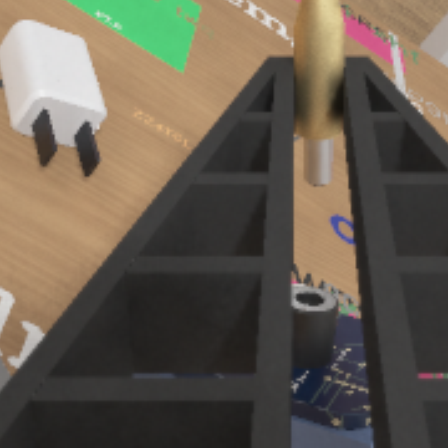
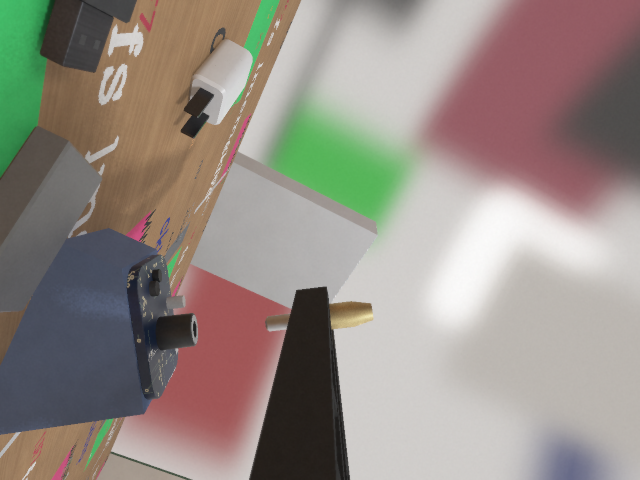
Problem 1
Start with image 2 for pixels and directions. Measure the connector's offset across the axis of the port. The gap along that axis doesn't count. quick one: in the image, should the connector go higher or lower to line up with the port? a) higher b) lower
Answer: a
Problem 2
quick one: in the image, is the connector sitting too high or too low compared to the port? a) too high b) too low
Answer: b
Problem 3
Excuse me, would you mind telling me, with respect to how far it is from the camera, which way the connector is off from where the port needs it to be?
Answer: Too near the camera
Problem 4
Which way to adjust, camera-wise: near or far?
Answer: Far.
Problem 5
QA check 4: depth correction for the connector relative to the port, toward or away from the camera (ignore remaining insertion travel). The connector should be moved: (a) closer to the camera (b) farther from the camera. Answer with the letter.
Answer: b
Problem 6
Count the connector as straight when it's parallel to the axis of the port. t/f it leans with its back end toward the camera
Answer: true
